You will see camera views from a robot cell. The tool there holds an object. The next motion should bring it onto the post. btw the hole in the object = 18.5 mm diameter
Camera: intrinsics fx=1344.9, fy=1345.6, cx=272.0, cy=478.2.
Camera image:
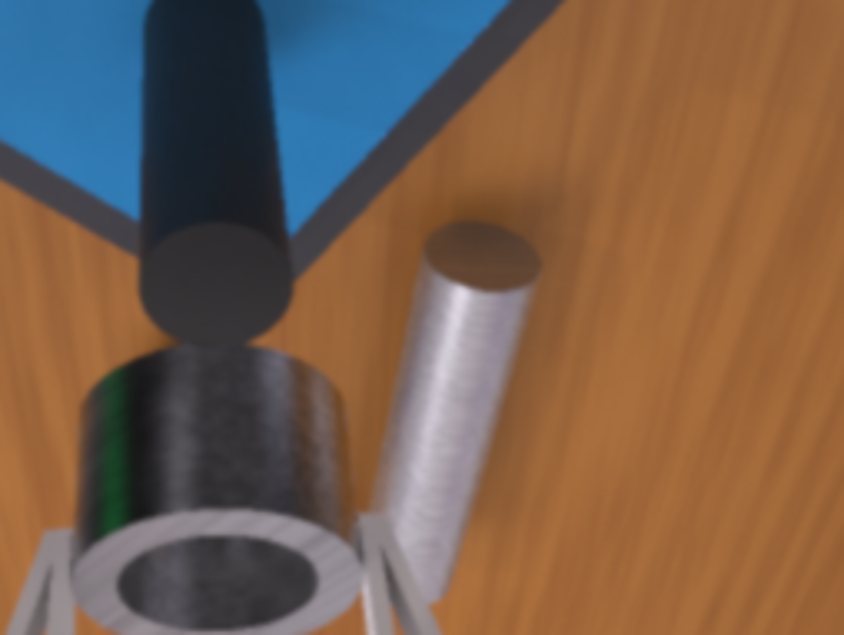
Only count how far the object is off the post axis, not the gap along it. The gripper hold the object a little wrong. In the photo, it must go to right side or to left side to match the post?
Right side
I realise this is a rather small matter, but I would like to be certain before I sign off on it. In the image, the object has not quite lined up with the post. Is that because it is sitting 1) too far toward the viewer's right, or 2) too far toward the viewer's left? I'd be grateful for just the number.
2
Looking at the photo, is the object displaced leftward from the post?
Yes
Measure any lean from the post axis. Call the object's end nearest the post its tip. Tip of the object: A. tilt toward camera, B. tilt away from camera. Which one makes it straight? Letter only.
B
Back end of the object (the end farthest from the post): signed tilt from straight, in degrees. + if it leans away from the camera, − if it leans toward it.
11.4°
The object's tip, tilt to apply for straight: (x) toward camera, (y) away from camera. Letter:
y
